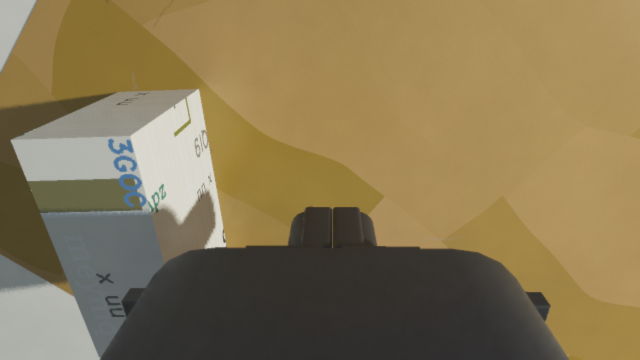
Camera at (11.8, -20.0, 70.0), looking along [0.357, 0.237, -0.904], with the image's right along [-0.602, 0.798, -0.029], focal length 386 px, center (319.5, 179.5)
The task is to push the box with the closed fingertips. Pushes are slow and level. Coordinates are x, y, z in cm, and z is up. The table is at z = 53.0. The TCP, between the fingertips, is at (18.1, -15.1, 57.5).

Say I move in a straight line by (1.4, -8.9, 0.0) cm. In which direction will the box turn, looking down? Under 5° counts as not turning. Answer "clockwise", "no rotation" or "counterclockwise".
counterclockwise

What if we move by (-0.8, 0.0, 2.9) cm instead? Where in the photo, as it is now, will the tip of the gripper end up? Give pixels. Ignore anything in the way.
(348, 262)

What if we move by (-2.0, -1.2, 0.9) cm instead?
(340, 186)

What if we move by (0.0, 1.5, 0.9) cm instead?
(364, 264)

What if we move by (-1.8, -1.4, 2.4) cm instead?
(330, 208)

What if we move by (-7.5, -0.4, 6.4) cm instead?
(602, 120)

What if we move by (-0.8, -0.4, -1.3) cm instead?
(337, 193)
